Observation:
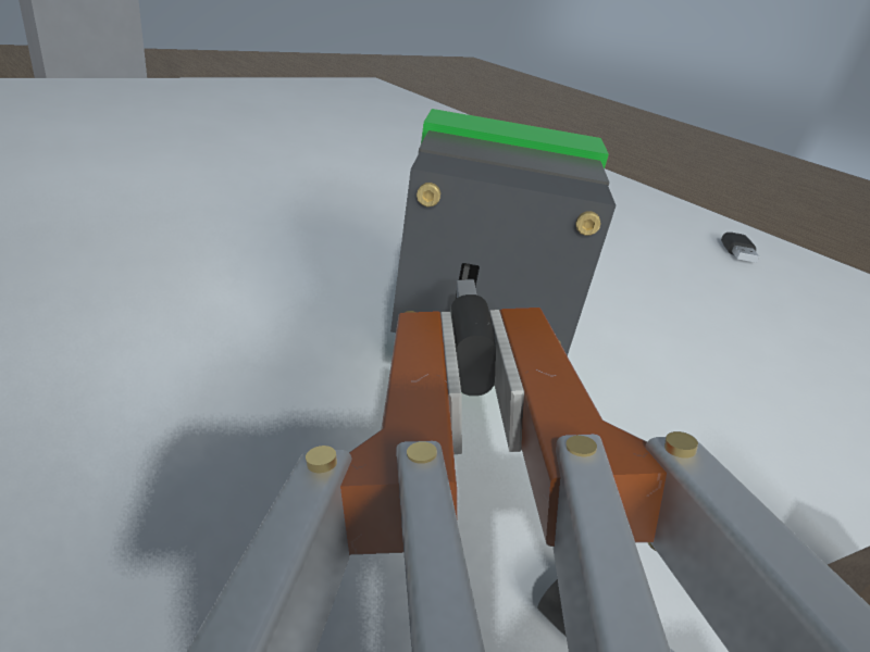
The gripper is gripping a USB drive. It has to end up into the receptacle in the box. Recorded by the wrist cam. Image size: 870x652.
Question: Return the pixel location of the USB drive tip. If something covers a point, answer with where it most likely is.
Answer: (465, 300)
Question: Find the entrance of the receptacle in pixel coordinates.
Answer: (466, 284)
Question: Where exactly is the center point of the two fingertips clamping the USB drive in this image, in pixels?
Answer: (470, 336)
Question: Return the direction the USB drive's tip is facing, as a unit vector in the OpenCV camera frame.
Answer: [-0.03, -0.53, 0.85]
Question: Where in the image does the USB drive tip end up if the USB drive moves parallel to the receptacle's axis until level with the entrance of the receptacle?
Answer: (467, 284)
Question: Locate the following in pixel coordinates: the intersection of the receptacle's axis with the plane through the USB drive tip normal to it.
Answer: (464, 300)
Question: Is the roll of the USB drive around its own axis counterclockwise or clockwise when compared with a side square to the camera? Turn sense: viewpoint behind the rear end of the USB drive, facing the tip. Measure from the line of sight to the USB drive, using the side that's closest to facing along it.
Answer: clockwise
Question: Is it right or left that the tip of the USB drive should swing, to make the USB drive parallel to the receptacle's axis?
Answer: right
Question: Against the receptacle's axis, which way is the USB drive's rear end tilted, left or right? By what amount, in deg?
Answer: 9° right
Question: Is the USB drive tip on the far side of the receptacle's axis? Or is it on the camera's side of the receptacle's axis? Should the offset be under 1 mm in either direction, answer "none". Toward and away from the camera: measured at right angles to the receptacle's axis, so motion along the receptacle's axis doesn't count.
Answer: none
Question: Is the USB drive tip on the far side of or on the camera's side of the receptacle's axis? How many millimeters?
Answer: 0.1 mm to the camera's side
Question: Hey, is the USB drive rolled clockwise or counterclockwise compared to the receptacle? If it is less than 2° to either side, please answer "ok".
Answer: counterclockwise
